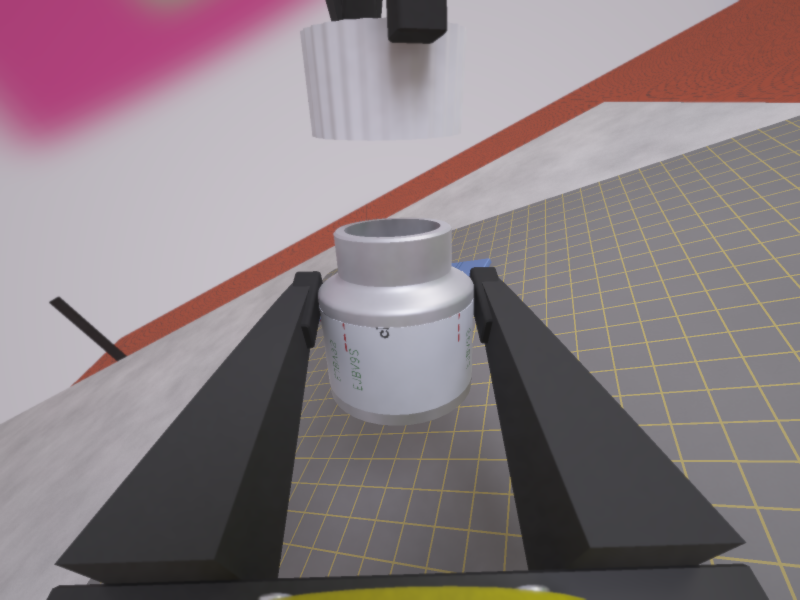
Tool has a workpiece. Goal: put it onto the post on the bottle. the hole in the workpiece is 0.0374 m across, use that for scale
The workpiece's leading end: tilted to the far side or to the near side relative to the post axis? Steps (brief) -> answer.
Leading end at (386, 133)
20 mm back along its center line: (384, 49)
If it were straight, that would be at (382, 50)
The difference has a component of 2.4 px to the near side
At about 1.0 px/mm, that's 2.4 / 1.0 = 2.4 mm
Its rear end leans asin(2.4 / 20) = 7° that way, so its leading end points to the far side
Answer: far side
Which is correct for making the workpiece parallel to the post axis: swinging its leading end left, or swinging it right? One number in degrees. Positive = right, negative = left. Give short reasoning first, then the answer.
Leading end at (386, 133)
20 mm back along its center line: (384, 49)
If it were straight, that would be at (382, 50)
The difference has a component of 2.2 px right
At about 3.8 px/mm, that's 2.2 / 3.8 = 0.6 mm
Its rear end leans asin(0.6 / 20) = 2° that way, so its leading end points left
Answer: 2
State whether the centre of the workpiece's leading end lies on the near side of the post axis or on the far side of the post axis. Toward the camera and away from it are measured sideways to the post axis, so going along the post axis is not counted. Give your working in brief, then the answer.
Leading end at (386, 133), post at (392, 226)
Gap along the axis ≈ 26.1 mm
Pushed straight on, it lands at (392, 225)
Its miss has a component of 1.8 px to the far side
Scale that way ≈ 0.58 px/mm
Offset = 1.8 / 0.58 = 3.1 mm
Answer: far side
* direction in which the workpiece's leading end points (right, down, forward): [0.02, 0.88, 0.48]
